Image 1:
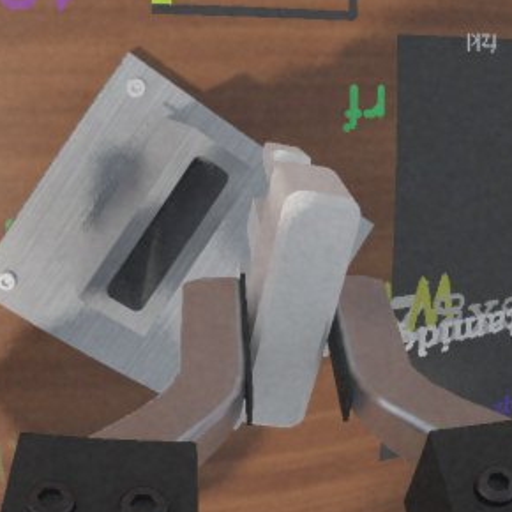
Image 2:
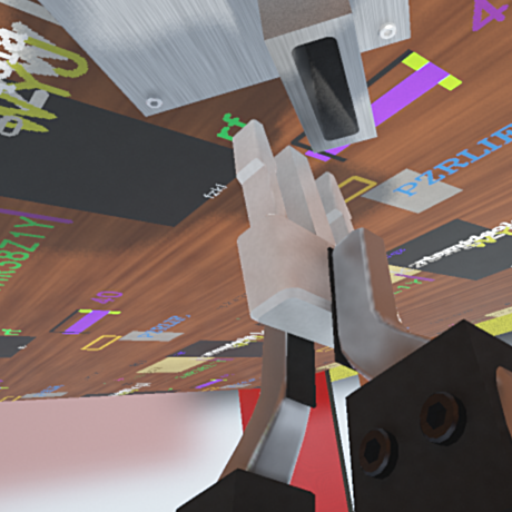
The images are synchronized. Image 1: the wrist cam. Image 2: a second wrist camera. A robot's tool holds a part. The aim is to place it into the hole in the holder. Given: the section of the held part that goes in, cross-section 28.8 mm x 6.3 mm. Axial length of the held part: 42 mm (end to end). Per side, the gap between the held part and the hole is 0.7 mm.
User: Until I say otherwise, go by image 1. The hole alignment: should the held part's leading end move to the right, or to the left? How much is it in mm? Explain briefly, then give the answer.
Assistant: Leading end at (267, 214), hole at (167, 234)
Gap along the axis ≈ 2.9 mm
Pushed straight in, it lands at (261, 211)
Its miss has a component of 94.7 px to the right
Scale that way ≈ 5.43 px/mm
Offset = 94.7 / 5.43 = 17.4 mm
Answer: Left, 17.4 mm
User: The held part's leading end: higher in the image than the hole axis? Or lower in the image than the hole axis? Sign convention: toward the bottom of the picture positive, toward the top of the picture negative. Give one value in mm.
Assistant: -3.3
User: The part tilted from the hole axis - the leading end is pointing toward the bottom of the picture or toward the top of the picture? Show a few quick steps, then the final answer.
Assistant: Leading end at (267, 214)
30 mm back along its center line: (285, 284)
If it were straight, that would be at (339, 255)
The difference has a component of 25.4 px toward the bottom of the picture
At about 6.95 px/mm, that's 25.4 / 6.95 = 3.7 mm
Its back end leans asin(3.7 / 30) = 7° that way, so its leading end points toward the top of the picture
Answer: Up
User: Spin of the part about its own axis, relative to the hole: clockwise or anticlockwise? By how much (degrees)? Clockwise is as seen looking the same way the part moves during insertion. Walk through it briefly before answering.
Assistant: Across its leading end, its midline runs from (249, 211) to (284, 217)
Matched to the hole, that would run from (252, 204) to (281, 223)
So it's rolled about 25° anticlockwise
Answer: Anticlockwise, 25°
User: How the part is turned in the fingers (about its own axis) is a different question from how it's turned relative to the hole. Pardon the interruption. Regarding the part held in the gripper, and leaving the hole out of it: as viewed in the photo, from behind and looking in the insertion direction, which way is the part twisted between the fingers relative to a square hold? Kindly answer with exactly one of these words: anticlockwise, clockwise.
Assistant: clockwise
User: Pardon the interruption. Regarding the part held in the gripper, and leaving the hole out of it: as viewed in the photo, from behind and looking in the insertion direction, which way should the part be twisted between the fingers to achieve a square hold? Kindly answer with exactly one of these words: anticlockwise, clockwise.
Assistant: anticlockwise
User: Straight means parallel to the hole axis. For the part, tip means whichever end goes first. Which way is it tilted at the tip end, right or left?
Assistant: right
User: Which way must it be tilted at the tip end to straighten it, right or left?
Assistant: left
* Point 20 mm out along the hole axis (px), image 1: (193, 265)
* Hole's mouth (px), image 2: (329, 96)
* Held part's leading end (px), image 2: (286, 158)
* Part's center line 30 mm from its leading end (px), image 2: (320, 274)
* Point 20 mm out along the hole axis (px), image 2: (350, 190)
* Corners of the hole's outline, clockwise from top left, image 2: (289, 48), (335, 34), (360, 132), (325, 142)
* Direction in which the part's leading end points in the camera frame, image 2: [-0.21, -0.75, 0.63]
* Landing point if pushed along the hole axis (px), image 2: (284, 147)
